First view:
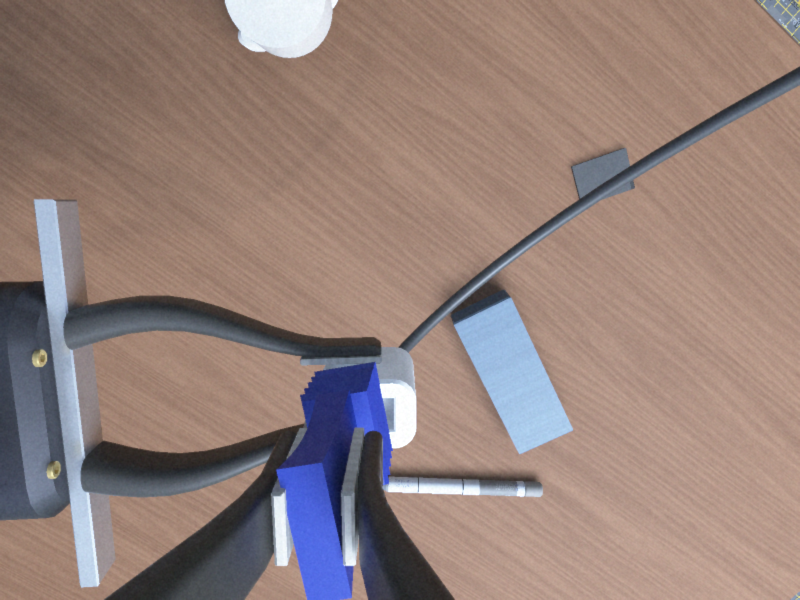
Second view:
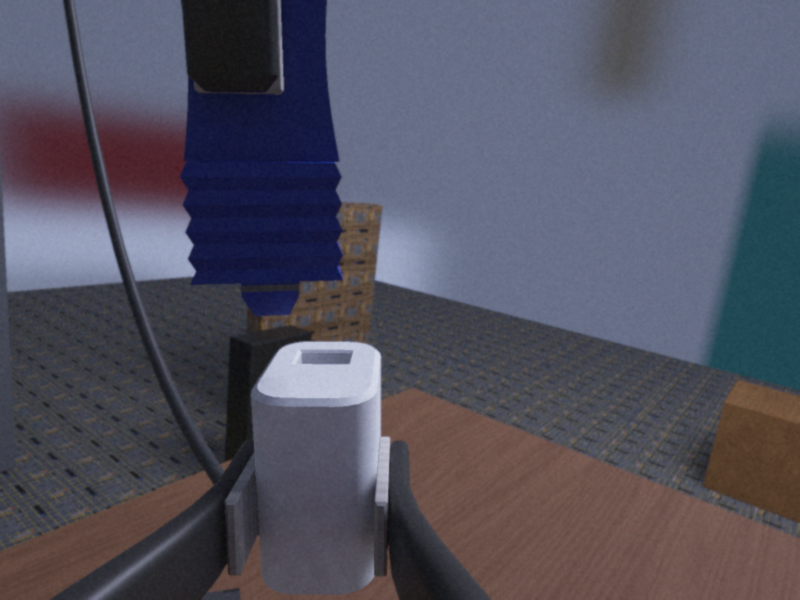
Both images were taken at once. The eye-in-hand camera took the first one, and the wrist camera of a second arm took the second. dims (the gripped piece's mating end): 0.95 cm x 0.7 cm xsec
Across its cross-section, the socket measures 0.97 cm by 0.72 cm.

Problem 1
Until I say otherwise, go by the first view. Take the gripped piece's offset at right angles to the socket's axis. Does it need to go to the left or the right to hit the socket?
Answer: right
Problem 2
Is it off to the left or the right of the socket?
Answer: left
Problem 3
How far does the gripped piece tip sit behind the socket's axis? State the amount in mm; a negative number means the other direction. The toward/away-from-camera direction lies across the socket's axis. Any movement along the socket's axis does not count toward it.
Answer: -6.9
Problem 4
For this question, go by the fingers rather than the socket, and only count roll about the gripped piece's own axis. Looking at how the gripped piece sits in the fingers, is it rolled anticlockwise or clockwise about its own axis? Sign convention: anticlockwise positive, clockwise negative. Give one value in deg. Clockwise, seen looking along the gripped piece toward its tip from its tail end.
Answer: 10
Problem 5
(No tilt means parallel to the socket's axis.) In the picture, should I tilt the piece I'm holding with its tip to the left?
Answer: Yes
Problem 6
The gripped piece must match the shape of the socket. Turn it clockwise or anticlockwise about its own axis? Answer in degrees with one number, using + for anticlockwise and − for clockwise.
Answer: -10
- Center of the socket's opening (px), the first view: [381, 414]
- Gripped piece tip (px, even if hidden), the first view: [357, 401]
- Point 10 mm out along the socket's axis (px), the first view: [380, 428]
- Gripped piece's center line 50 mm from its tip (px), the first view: [324, 503]
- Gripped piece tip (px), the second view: [273, 312]
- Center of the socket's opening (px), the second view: [323, 356]
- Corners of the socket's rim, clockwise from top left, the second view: [301, 350], [350, 350], [347, 363], [294, 363]
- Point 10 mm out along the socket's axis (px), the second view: [322, 305]
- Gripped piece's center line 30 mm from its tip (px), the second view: [263, 134]
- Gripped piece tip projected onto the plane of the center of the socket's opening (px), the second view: [275, 367]
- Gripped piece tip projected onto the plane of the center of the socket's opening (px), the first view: [360, 388]
